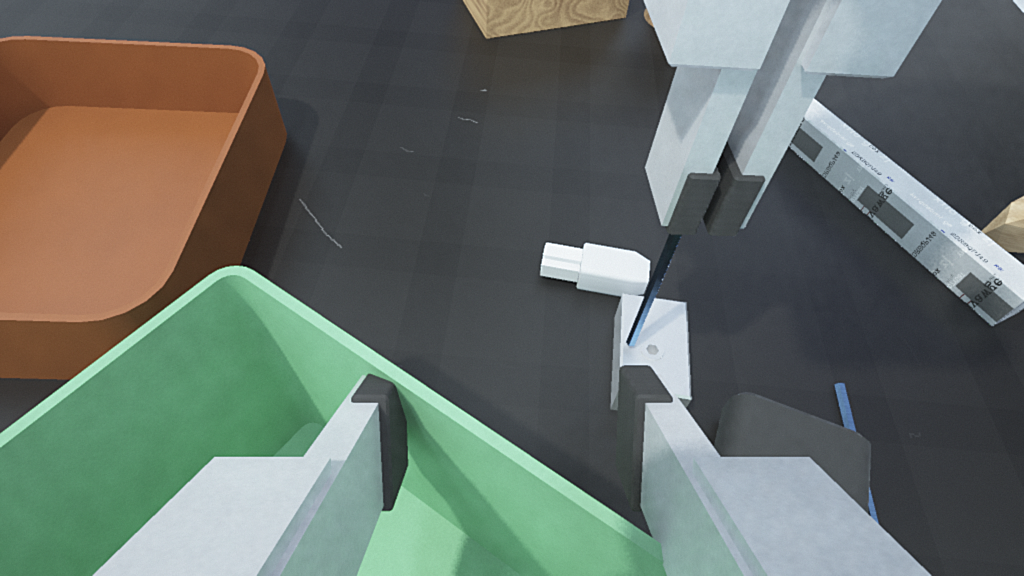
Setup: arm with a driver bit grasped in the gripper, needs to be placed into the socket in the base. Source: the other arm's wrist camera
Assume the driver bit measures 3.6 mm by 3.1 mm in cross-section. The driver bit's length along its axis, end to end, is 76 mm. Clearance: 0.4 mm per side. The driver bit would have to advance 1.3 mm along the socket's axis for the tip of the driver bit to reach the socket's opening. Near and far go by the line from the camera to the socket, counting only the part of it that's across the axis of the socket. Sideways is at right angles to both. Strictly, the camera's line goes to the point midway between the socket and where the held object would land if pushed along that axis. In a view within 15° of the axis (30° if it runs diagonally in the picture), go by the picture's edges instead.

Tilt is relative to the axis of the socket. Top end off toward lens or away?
away

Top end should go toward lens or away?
toward

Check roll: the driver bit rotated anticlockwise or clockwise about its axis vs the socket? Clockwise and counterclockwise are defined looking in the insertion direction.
Anticlockwise

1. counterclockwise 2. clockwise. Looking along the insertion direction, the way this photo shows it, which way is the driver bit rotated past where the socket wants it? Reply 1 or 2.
1

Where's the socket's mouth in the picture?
[652, 349]

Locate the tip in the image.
[630, 342]

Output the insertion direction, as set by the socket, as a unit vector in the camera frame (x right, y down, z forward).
[-0.05, 0.60, 0.80]

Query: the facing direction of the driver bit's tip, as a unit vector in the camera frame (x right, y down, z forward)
[-0.08, 0.64, 0.77]

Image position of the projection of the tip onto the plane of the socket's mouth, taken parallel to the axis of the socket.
[629, 344]
